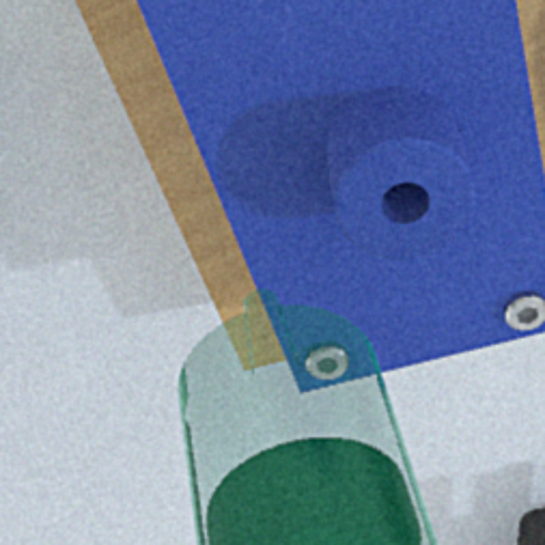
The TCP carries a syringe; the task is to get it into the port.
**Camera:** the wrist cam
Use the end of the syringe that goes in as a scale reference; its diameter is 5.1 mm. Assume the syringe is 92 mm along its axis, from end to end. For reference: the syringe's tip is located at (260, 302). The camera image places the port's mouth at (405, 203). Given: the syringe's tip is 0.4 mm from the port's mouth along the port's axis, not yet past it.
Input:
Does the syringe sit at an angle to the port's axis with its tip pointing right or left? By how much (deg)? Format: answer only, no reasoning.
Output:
6.7° left
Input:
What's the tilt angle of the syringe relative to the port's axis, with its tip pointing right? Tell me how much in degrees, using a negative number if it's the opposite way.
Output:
-6.7
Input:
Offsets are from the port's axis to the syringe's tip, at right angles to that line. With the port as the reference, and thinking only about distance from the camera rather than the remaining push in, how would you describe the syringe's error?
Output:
Further from the camera than the target
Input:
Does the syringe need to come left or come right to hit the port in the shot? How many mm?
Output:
Right, 18 mm
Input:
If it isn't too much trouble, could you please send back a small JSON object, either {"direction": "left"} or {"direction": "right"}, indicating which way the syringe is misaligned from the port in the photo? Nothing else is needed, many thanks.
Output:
{"direction": "left"}
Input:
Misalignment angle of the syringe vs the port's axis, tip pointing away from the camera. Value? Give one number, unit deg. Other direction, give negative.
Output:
0.1
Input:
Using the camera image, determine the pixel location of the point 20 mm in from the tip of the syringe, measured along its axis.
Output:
(286, 417)
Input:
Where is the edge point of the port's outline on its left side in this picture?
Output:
(380, 205)
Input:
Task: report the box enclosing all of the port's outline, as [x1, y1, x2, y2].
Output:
[381, 182, 430, 223]
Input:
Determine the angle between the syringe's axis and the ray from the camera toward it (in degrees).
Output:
38.1
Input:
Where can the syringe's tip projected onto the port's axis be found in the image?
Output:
(405, 205)
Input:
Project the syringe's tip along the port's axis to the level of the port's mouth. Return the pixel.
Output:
(260, 300)
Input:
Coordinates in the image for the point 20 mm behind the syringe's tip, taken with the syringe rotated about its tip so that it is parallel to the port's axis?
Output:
(264, 421)
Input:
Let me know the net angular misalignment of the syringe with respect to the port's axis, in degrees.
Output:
6.7
